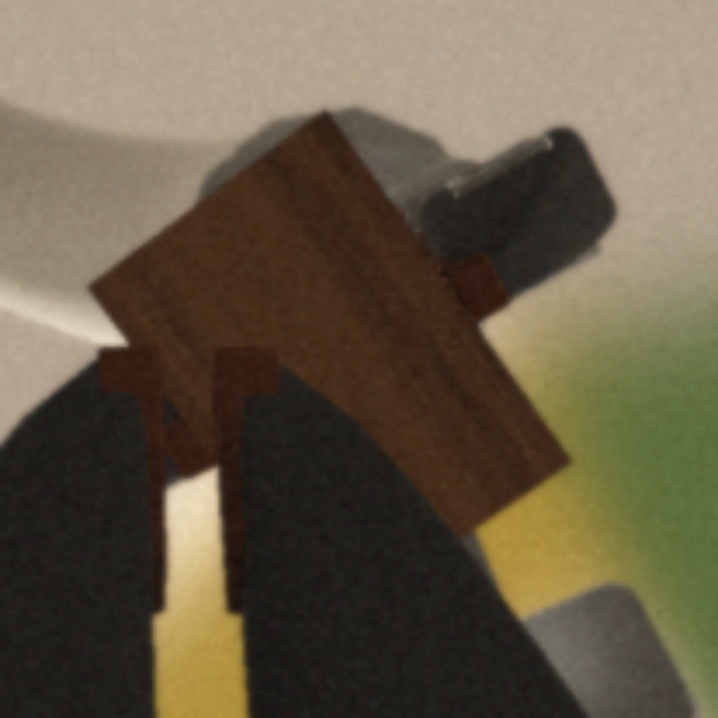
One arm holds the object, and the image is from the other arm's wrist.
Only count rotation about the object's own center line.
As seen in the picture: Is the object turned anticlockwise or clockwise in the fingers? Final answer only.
anticlockwise

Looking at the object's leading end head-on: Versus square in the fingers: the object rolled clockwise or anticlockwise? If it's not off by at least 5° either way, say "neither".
anticlockwise

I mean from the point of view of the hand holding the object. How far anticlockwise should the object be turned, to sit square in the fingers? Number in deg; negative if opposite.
6.6

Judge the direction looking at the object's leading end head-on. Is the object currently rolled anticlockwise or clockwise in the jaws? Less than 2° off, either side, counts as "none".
anticlockwise
